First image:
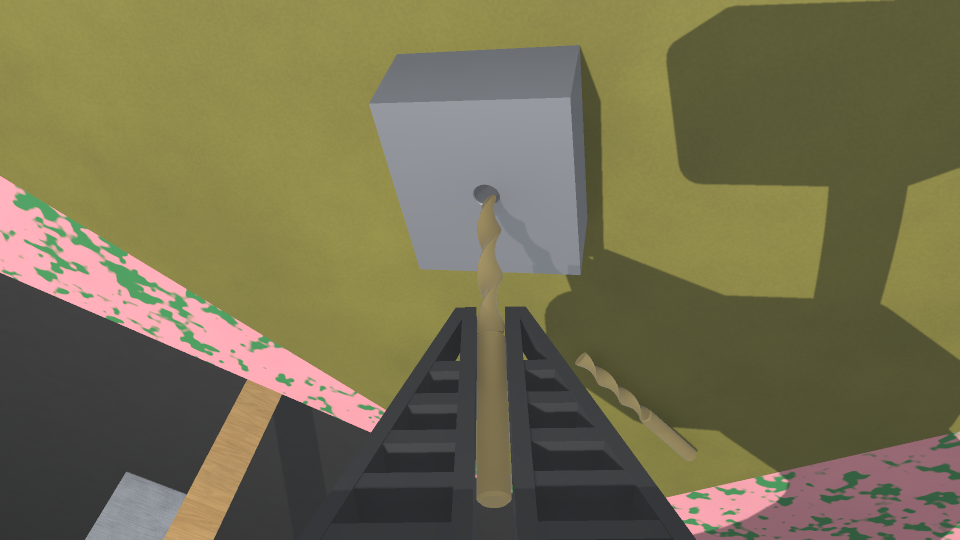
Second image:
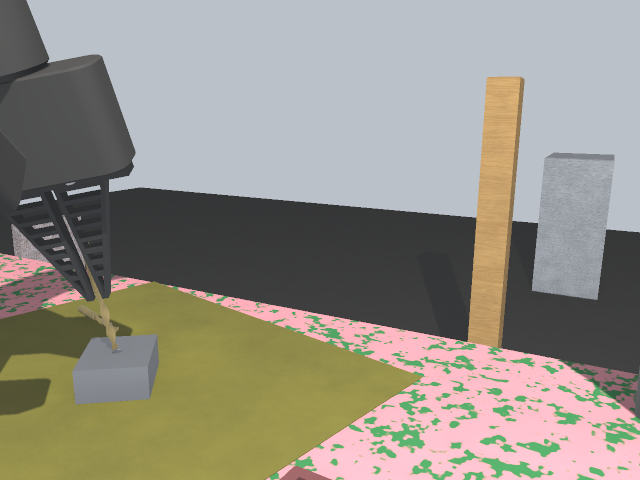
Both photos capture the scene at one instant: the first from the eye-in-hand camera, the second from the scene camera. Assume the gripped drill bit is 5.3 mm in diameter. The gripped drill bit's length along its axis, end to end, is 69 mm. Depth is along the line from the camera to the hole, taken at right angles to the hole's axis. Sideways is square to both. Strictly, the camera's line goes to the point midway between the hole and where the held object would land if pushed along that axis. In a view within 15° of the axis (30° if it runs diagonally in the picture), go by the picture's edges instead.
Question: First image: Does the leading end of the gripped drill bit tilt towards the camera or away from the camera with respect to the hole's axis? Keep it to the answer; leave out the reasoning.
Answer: Away
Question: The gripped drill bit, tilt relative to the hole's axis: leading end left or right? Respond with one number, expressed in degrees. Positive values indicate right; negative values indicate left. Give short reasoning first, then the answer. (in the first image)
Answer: Leading end at (488, 203)
50 mm back along its center line: (492, 394)
If it were straight, that would be at (435, 391)
The difference has a component of 55.0 px right
At about 5.86 px/mm, that's 55.0 / 5.86 = 9.4 mm
Its rear end leans asin(9.4 / 50) = 11° that way, so its leading end points left
Final answer: -11
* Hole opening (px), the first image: (486, 195)
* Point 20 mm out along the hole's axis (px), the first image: (468, 258)
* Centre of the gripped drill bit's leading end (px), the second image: (115, 348)
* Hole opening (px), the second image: (116, 351)
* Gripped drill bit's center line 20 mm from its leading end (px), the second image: (106, 318)
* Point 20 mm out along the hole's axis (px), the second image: (114, 321)
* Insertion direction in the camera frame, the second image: [-0.01, 0.98, 0.22]
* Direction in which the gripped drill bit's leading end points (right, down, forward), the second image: [0.18, 0.95, 0.23]
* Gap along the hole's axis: 2.1 mm
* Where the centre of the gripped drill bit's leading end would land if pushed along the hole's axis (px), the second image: (115, 351)
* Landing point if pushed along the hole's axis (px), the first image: (490, 197)
